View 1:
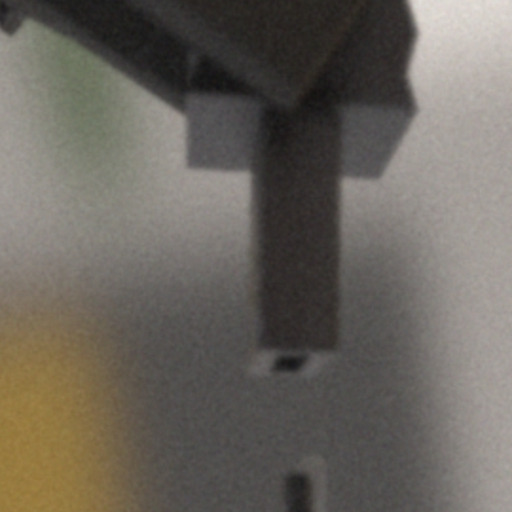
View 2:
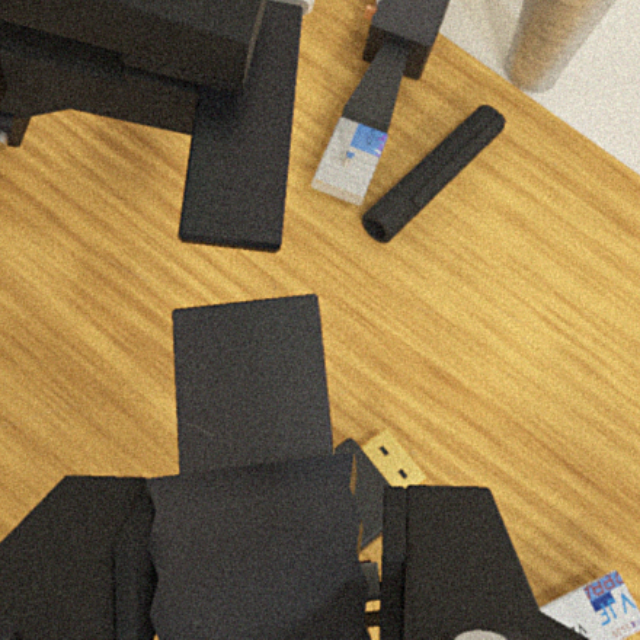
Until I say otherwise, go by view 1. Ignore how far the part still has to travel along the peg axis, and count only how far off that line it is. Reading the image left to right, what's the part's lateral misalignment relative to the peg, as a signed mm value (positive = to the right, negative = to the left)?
-1 mm
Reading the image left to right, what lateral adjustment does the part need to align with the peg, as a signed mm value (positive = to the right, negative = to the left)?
+1 mm
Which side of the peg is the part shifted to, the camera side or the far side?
The far side, 3 mm.
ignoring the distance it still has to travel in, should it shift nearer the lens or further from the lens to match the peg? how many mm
nearer the lens, 3 mm
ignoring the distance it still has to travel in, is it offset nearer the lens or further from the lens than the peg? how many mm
further from the lens, 3 mm
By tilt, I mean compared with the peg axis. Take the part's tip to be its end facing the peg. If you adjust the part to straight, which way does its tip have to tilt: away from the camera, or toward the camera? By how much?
Away from the camera, 9.5 degrees
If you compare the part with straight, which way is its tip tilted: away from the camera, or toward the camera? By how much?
Toward the camera, 9.5 degrees
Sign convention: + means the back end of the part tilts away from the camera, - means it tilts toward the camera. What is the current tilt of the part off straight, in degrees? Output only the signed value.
+9.5
